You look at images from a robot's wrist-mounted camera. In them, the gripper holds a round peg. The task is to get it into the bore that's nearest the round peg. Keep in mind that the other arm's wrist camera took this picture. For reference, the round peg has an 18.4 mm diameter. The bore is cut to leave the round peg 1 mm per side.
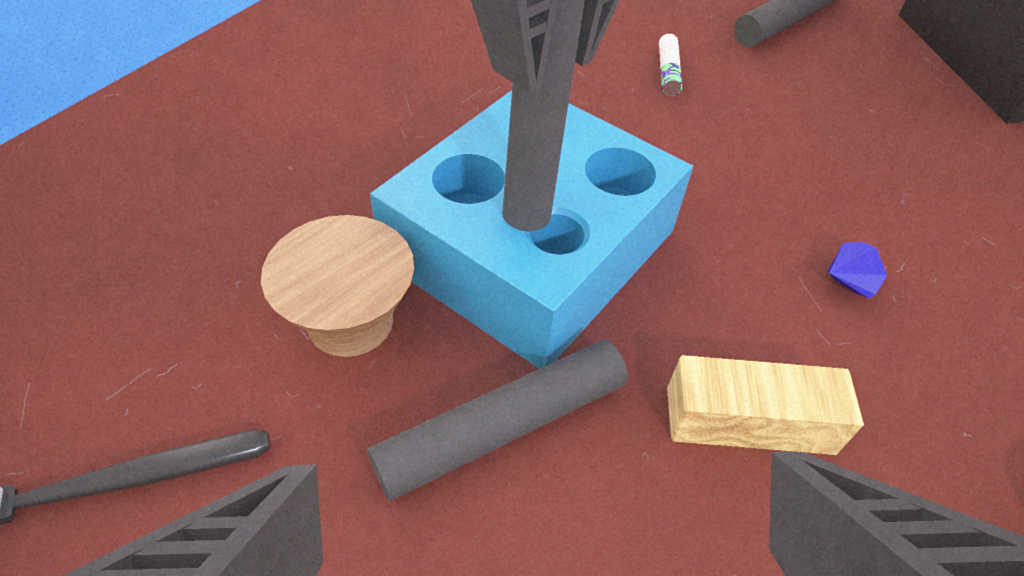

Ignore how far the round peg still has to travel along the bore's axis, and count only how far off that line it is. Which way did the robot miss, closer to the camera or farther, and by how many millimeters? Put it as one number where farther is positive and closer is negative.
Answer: +6.3 mm
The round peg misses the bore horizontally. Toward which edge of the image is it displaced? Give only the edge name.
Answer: left
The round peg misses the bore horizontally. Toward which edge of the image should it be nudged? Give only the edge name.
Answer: right
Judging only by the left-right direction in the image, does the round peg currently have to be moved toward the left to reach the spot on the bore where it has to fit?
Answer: No
